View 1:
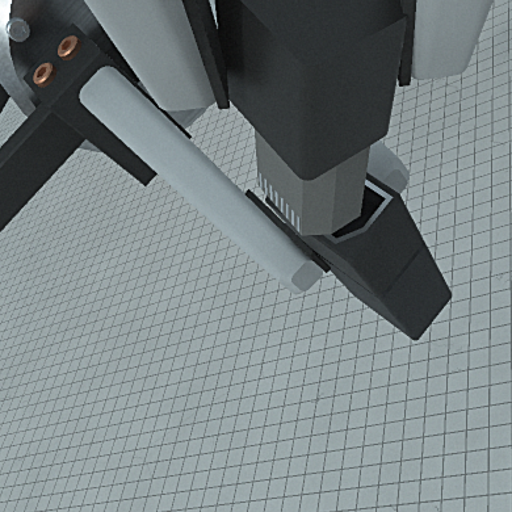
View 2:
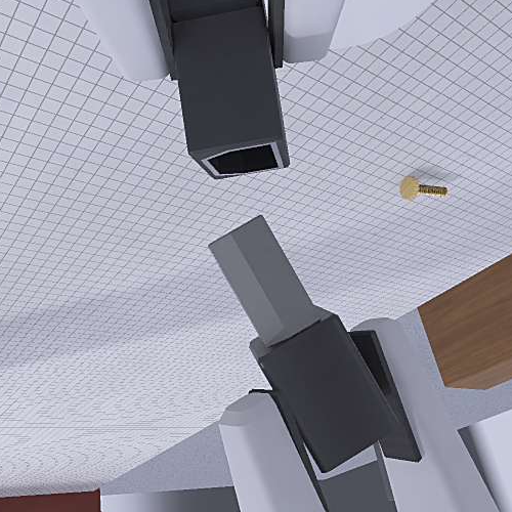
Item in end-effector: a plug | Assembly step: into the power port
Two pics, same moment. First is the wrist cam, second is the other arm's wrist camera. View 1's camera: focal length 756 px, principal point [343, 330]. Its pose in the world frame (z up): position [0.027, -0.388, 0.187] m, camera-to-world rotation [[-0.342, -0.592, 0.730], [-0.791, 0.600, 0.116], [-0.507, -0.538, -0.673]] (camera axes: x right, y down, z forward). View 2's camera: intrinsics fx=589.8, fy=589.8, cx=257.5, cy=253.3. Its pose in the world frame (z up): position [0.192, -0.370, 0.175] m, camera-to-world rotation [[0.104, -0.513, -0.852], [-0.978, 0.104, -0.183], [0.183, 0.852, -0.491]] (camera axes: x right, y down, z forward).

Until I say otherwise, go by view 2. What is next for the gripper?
Swing the plug's tail end 21° left and 7° toward the camera, pivoting on its tip. Roll it 10° counterclockwise, as seen from its tail end. Move the plug 3.3 mm right and 2.4 mm toward the camera. Then slide it straight in.
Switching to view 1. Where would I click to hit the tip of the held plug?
[304, 196]
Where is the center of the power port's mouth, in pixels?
[330, 197]
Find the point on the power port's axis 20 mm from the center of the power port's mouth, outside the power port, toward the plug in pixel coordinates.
[283, 133]
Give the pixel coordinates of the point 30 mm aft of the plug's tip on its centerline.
[308, 30]
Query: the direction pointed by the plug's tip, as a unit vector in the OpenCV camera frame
[-0.06, 0.42, 0.91]
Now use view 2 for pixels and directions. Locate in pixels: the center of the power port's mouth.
[244, 161]
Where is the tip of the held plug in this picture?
[232, 230]
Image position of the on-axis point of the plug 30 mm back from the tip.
[330, 402]
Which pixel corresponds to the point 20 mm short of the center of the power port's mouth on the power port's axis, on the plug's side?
[264, 296]
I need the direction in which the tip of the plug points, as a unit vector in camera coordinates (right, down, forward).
[-0.50, -0.87, -0.05]
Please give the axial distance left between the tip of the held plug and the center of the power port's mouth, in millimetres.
9.5 mm
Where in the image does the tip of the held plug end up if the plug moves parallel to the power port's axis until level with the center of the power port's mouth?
[222, 168]
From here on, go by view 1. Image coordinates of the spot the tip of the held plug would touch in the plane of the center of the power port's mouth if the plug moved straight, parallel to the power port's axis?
[325, 222]
